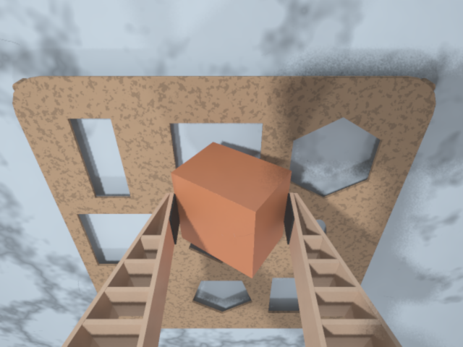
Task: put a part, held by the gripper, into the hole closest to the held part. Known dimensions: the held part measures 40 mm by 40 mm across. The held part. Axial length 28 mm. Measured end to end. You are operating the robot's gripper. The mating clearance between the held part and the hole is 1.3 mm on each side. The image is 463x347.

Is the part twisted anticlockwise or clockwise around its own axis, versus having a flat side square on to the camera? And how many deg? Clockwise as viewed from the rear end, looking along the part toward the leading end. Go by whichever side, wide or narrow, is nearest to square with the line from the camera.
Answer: Anticlockwise, 30.6 degrees

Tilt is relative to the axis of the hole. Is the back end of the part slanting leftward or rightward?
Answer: It slants leftward.

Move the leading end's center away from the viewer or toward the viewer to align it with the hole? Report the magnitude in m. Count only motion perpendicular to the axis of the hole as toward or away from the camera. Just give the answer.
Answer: Toward, 0.0071 m

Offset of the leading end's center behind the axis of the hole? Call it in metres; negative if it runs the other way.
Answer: 0.0071
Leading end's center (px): (248, 189)
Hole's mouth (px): (217, 162)
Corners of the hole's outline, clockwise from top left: (169, 123), (263, 123), (258, 195), (178, 195)
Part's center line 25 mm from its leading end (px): (217, 222)
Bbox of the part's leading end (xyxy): [213, 141, 291, 235]
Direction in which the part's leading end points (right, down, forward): [0.57, -0.52, 0.64]
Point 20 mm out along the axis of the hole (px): (215, 187)
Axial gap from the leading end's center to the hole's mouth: 0.0133 m
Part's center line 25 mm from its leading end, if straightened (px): (251, 228)
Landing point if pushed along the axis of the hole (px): (247, 173)
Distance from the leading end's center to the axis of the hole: 0.0167 m
